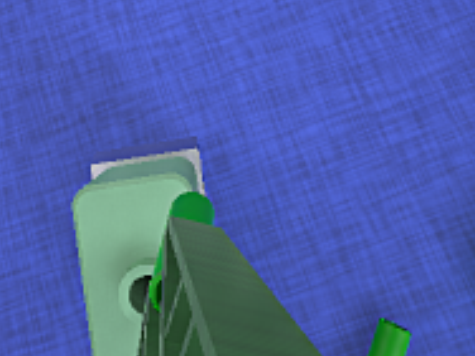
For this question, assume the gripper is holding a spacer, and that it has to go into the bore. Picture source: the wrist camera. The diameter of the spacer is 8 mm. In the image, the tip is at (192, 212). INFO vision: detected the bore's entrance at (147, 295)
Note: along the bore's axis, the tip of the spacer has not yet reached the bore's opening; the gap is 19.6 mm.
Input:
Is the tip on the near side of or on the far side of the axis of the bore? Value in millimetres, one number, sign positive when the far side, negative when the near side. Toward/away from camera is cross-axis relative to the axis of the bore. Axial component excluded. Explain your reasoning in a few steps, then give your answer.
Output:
Tip at (192, 212), bore at (147, 295)
Gap along the axis ≈ 19.6 mm
Pushed straight in, it lands at (195, 192)
Its miss has a component of 112.4 px to the near side
Scale that way ≈ 4.75 px/mm
Offset = 112.4 / 4.75 = 23.7 mm
So: -23.7

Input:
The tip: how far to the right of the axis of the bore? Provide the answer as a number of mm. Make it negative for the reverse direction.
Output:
4.6
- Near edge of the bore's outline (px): (152, 276)
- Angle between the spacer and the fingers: 8 degrees
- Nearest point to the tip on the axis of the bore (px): (135, 337)
